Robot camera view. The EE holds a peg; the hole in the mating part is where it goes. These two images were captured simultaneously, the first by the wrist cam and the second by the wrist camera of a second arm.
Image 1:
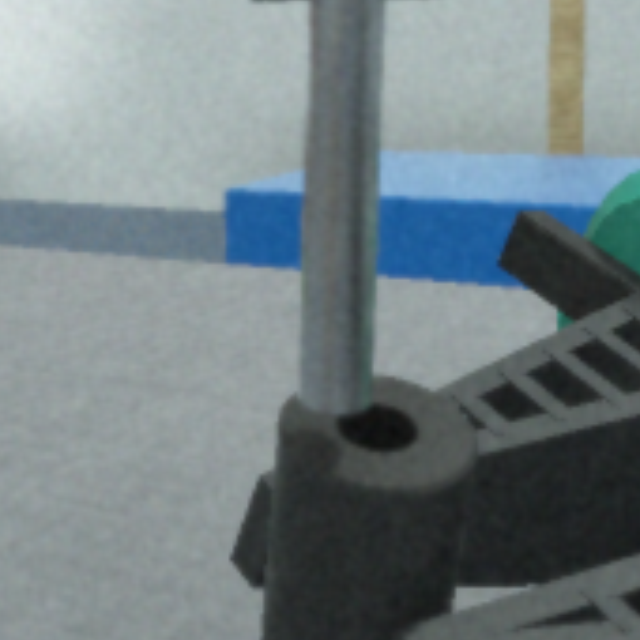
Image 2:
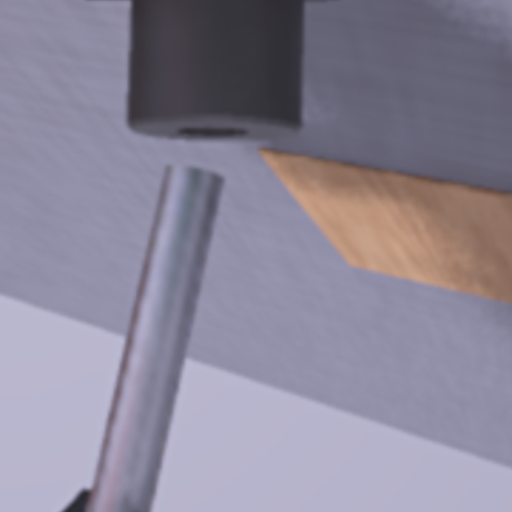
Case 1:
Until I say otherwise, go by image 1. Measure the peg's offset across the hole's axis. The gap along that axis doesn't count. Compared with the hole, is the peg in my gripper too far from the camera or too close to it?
It's too close to the camera.
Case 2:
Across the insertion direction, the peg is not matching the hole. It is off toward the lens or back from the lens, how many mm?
Toward the lens, 2 mm.
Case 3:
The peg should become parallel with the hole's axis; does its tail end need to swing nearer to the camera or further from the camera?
nearer
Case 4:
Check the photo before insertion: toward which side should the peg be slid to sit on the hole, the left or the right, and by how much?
The right, 3 mm
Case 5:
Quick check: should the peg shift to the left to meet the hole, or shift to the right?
It should shift to the right.
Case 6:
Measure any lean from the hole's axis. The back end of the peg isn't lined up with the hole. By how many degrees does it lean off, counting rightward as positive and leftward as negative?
-4.0°
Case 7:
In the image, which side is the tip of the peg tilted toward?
Right
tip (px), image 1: (335, 398)
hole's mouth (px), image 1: (377, 427)
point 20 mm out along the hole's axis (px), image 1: (405, 190)
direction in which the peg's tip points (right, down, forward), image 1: [0.02, 0.97, 0.24]
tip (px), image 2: (194, 173)
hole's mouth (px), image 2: (212, 131)
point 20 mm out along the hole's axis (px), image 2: (206, 366)
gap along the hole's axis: 3 mm
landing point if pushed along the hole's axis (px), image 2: (195, 136)
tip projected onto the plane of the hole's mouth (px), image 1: (331, 435)
